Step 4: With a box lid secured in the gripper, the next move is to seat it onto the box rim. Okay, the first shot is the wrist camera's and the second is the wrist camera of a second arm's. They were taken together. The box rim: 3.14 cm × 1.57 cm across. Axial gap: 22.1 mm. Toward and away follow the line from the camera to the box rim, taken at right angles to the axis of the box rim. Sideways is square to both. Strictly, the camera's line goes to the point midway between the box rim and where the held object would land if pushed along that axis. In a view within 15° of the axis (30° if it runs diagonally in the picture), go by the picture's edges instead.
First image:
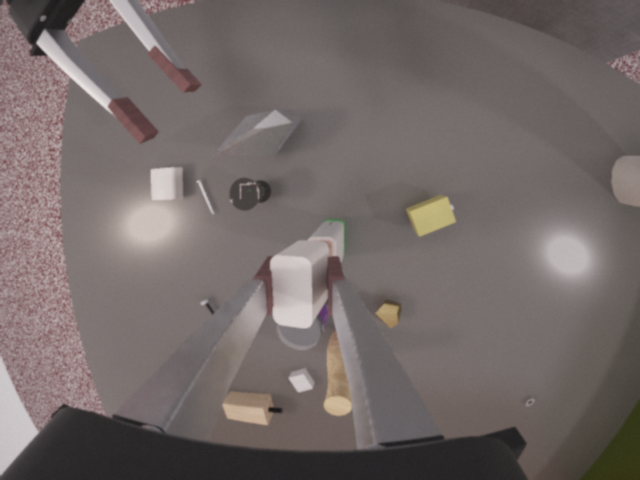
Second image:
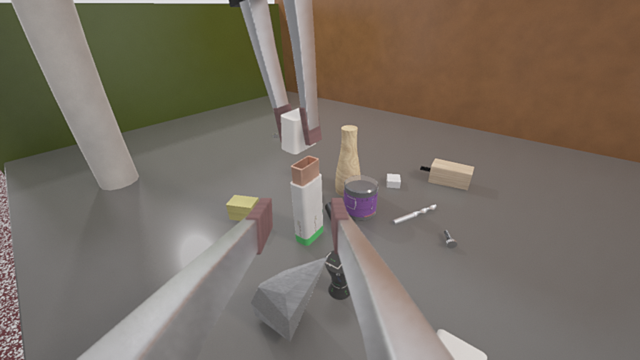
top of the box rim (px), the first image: (317, 270)
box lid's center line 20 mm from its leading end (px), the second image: (299, 127)
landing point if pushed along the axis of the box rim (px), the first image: (317, 260)
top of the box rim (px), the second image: (305, 162)
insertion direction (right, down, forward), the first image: [0.15, -0.21, 0.97]
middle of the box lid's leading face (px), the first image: (311, 271)
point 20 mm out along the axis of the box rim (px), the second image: (304, 145)
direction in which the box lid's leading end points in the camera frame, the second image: [-0.05, 0.82, 0.58]
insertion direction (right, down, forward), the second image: [0.04, 0.85, 0.52]

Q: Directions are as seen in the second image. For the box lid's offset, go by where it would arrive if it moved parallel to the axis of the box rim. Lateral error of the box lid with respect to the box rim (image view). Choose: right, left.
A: Left

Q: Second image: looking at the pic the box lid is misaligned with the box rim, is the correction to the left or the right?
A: to the right

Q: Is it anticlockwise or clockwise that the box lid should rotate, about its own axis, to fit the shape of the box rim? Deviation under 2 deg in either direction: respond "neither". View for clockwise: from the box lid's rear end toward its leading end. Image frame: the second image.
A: neither
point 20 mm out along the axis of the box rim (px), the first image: (312, 281)
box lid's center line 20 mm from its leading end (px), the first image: (300, 282)

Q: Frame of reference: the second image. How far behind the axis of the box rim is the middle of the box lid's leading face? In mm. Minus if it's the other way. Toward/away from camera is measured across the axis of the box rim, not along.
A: -4.9

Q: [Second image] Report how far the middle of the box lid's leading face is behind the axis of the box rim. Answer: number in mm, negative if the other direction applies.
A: -4.9
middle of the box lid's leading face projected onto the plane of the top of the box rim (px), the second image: (300, 164)
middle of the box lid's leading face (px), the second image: (299, 145)

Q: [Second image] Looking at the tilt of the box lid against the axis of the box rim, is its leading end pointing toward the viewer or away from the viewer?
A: away

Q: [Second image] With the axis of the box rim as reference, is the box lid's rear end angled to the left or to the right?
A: right
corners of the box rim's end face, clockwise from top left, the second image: (290, 166), (308, 155), (319, 158), (301, 170)
